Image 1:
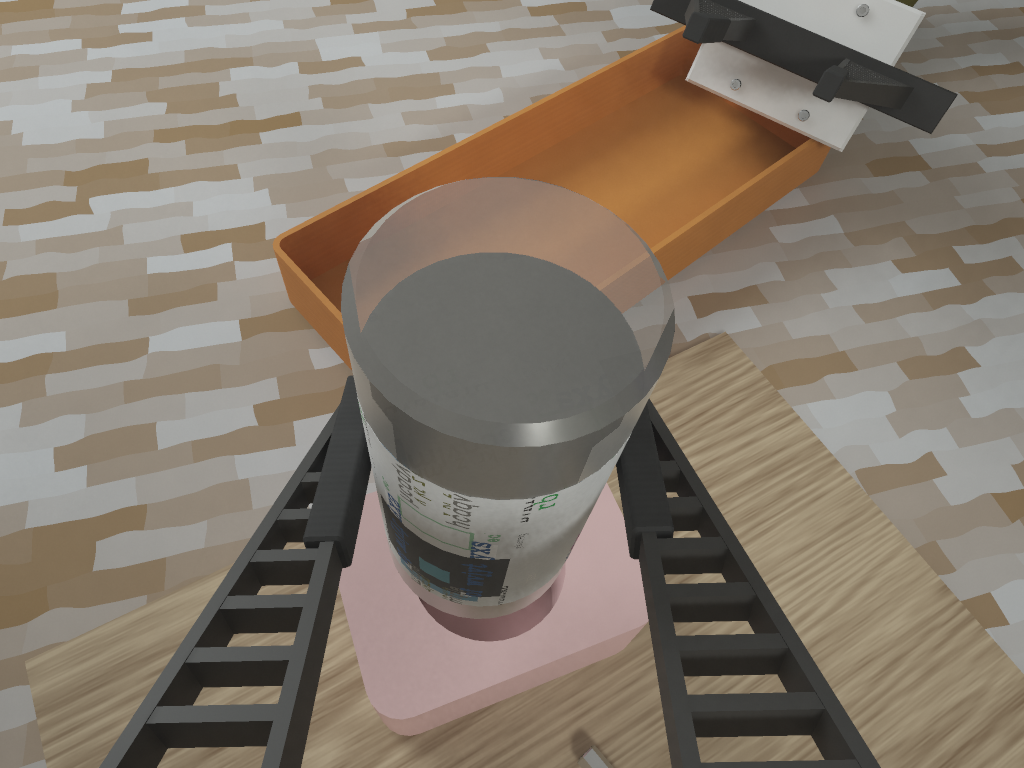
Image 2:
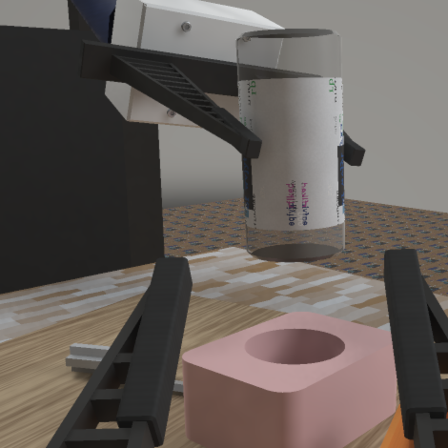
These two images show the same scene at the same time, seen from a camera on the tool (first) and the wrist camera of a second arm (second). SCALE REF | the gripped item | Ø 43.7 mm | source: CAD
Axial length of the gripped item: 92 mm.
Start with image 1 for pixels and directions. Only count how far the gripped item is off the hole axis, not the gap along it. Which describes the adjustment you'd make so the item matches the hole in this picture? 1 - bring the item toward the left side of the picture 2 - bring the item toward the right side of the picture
2

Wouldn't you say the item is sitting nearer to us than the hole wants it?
Yes

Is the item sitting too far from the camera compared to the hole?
No

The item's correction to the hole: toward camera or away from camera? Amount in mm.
Away from camera, 5.6 mm.

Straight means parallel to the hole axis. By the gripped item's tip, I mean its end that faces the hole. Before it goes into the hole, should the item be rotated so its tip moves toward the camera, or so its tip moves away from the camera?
It should be rotated so its tip moves toward the camera.

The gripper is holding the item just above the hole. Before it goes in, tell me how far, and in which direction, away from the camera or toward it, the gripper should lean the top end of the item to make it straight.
2 degrees, away from the camera

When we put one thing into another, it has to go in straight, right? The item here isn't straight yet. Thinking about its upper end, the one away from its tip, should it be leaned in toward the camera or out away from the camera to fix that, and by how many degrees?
Out away from the camera, 2 degrees.
